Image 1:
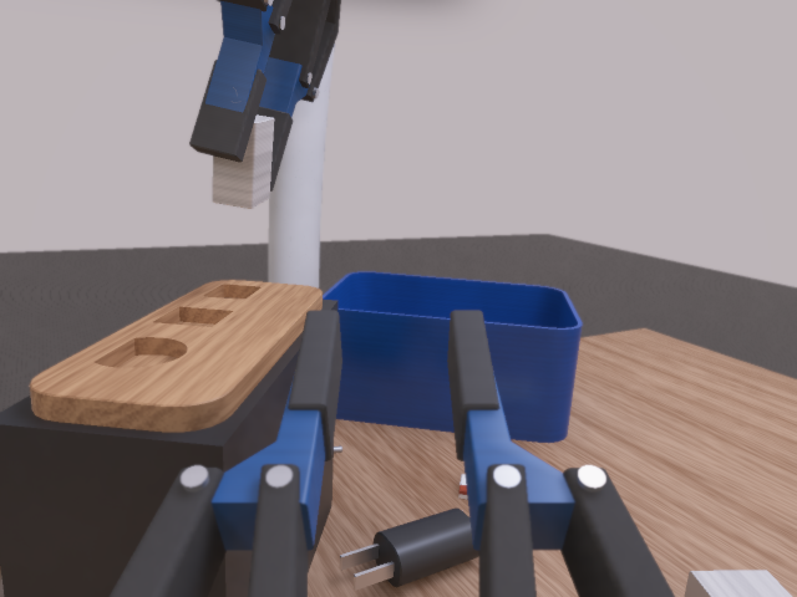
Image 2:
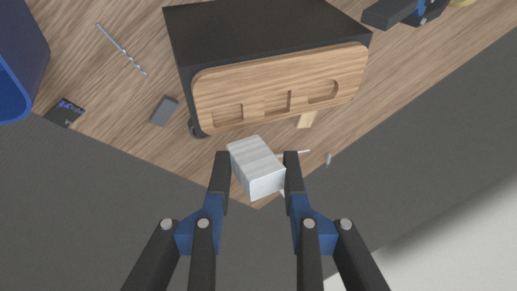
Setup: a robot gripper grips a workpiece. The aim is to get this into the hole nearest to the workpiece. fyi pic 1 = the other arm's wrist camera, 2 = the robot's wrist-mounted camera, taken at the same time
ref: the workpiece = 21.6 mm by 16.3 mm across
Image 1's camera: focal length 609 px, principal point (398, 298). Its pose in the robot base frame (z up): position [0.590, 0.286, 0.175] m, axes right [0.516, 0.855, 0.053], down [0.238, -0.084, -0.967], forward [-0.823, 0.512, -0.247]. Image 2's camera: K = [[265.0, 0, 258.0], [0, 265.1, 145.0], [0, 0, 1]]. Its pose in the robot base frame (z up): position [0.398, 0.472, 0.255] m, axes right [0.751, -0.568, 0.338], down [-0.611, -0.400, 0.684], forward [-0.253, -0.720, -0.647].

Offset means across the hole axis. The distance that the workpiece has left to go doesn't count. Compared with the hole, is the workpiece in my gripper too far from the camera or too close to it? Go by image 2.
It's too close to the camera.
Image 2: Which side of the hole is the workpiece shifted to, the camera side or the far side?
The camera side, 3.8 mm.
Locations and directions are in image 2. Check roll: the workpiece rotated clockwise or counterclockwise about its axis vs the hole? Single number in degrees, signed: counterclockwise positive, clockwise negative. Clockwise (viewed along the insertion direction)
-2
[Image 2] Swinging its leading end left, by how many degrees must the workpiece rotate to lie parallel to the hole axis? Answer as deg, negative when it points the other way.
-8
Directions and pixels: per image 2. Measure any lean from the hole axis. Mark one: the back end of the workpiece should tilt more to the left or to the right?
left
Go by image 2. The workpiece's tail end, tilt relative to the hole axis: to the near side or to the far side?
Near side
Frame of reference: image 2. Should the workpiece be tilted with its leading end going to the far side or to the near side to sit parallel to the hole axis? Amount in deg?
4° to the near side
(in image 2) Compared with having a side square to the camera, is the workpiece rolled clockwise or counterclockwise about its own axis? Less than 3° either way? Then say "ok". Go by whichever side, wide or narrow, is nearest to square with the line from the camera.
Clockwise
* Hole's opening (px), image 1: (233, 291)
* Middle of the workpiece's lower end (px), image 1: (241, 200)
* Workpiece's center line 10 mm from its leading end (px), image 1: (242, 175)
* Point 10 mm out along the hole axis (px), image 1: (233, 267)
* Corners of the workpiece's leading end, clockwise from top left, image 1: (210, 202), (232, 191), (270, 198), (251, 209)
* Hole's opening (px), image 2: (228, 115)
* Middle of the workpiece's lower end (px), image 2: (243, 149)
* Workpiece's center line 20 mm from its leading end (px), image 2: (258, 170)
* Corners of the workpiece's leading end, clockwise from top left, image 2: (225, 144), (258, 133), (259, 153), (227, 164)
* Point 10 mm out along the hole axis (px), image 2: (231, 124)
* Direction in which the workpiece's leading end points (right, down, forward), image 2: [-0.45, -0.57, 0.68]
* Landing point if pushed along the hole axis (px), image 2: (226, 111)
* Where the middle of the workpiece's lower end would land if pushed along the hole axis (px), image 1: (242, 291)
